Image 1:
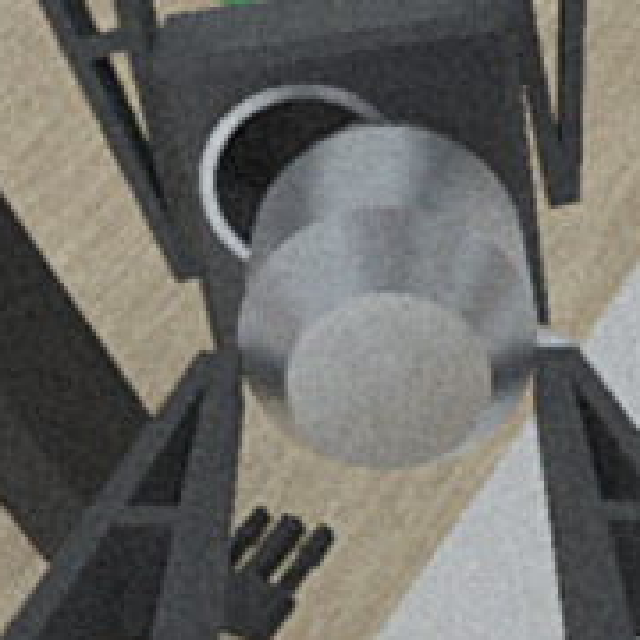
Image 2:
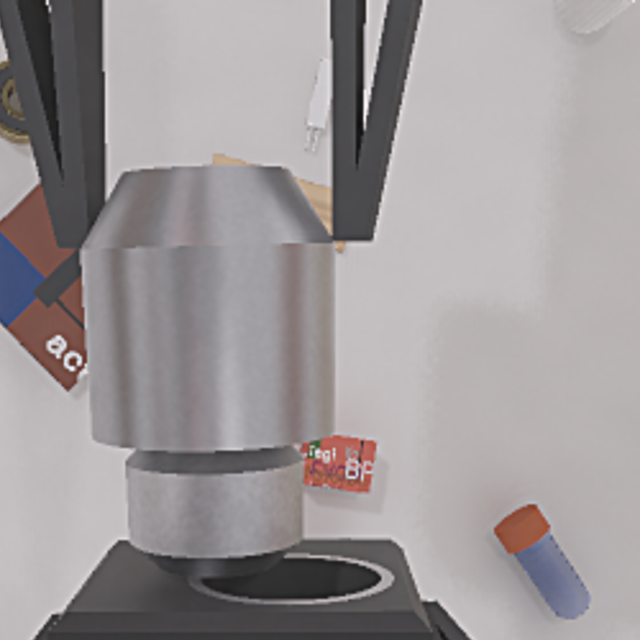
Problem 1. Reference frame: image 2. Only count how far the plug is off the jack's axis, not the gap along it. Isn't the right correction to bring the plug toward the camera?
Yes
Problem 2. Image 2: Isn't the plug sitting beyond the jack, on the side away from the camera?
Yes
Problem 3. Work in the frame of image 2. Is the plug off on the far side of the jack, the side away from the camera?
Yes
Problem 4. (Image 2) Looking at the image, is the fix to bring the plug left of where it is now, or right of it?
The fix is to bring it right.
